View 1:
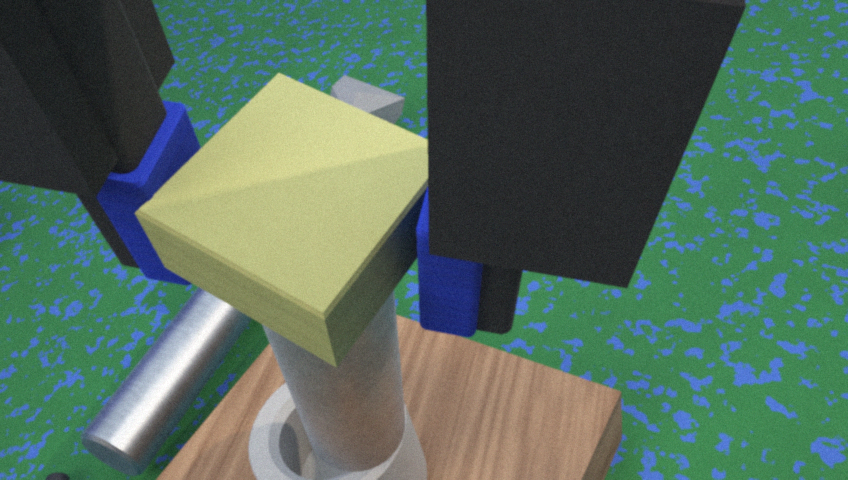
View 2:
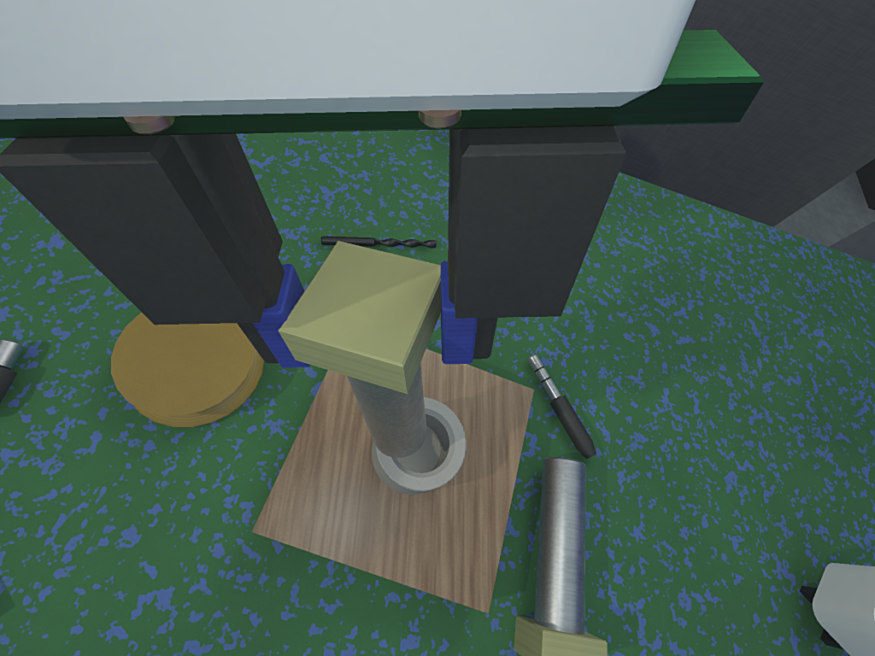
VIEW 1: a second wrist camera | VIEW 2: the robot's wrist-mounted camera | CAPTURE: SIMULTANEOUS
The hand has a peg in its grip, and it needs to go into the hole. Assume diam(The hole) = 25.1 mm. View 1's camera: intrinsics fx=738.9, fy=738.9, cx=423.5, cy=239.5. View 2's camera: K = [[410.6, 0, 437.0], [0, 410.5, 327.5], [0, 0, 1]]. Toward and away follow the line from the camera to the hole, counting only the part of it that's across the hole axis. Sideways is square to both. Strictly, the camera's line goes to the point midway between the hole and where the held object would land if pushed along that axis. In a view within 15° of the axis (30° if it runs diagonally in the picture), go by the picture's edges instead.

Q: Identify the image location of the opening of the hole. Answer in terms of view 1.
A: [326, 427]

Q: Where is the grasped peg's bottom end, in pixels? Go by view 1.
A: [357, 424]

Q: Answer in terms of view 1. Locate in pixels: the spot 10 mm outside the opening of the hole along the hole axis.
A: [314, 404]

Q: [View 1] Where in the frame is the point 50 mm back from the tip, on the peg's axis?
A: [332, 320]

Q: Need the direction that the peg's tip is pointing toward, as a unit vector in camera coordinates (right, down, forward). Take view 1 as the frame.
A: [0.01, 0.57, 0.82]

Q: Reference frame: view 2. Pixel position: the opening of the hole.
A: [422, 441]

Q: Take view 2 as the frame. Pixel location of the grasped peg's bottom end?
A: [399, 431]

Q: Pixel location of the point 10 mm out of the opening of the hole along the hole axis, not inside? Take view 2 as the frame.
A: [426, 437]

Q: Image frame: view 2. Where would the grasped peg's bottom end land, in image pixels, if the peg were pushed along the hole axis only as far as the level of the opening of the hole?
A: [397, 434]

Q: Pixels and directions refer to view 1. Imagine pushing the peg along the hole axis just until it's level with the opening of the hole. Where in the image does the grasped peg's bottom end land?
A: [364, 441]

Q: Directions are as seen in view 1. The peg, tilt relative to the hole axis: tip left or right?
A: left

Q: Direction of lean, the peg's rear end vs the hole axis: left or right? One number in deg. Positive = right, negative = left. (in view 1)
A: 3.7

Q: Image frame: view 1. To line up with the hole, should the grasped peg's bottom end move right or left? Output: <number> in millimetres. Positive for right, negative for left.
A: -6.6

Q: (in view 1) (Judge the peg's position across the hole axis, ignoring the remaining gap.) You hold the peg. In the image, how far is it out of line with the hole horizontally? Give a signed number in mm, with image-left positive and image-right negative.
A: -6.6 mm

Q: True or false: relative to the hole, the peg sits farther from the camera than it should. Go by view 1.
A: False

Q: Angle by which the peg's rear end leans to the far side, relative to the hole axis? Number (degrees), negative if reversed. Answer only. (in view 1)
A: -15.4

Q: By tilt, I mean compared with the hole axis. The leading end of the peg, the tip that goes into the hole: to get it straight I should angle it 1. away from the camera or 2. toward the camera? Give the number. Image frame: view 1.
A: 2
